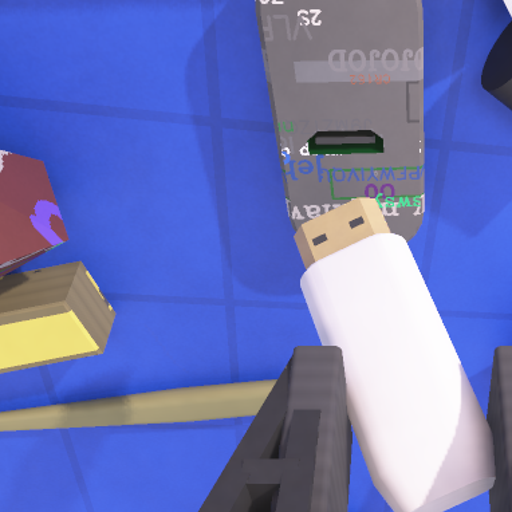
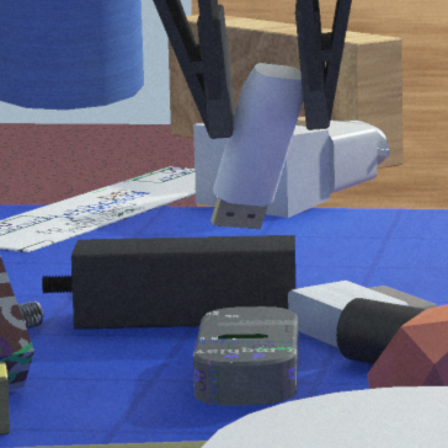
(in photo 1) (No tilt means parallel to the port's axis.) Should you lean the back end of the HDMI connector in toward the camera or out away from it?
toward
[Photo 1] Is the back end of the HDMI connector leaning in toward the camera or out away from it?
away
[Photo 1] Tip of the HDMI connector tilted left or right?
Left
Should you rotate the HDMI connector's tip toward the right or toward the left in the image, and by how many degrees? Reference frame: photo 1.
Toward the right, 18°
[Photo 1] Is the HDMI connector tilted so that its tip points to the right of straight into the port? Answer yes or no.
no
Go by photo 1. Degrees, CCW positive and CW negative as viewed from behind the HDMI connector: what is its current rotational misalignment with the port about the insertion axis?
19°
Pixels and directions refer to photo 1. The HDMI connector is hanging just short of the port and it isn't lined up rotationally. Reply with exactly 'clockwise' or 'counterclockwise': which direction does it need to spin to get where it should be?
clockwise
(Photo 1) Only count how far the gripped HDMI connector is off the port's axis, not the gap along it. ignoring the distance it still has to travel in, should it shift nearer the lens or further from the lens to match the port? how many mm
further from the lens, 3.8 mm
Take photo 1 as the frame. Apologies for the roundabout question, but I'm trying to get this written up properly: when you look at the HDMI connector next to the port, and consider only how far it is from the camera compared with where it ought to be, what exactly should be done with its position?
Move it farther from the camera
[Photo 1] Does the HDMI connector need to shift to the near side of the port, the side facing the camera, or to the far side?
far
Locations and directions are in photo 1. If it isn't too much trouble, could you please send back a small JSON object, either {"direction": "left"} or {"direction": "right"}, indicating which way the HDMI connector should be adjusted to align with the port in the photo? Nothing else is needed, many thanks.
{"direction": "right"}
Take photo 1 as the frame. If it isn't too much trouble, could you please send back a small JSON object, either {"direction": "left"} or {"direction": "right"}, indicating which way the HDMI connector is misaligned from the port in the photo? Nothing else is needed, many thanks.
{"direction": "left"}
